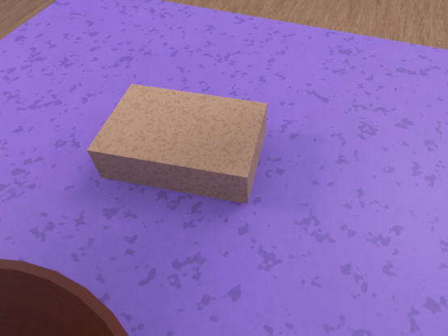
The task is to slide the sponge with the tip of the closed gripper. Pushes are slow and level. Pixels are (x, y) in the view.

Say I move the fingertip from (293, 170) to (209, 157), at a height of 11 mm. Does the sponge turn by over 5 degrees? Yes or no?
Yes
